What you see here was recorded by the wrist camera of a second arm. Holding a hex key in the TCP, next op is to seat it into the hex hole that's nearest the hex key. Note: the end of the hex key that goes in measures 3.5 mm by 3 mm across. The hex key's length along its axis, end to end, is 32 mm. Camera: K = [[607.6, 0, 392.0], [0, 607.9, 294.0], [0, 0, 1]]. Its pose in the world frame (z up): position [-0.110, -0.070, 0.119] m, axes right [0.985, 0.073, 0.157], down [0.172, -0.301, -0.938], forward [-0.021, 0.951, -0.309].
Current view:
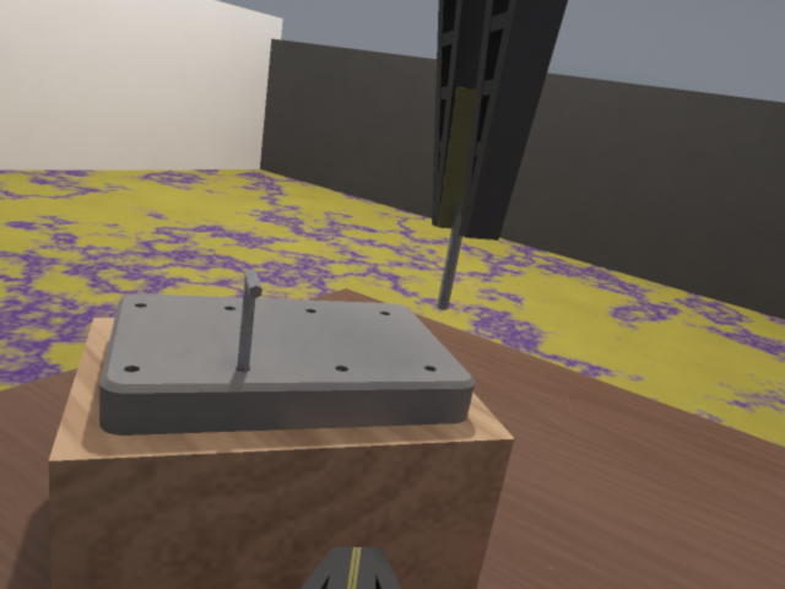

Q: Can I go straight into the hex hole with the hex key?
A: Yes. It's lined up and straight, so guide it straight in.

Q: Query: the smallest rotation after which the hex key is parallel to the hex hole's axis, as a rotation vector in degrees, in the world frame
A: [0, 0, 0]

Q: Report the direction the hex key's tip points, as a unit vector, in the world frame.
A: [0.00, 0.00, -1.00]
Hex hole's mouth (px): x=430, y=368
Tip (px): x=442, y=308
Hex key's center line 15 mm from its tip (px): x=451, y=260
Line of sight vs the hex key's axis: 72°
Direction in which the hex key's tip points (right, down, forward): [-0.16, 0.94, 0.31]
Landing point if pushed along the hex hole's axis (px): x=430, y=368
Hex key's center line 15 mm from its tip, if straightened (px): x=451, y=260
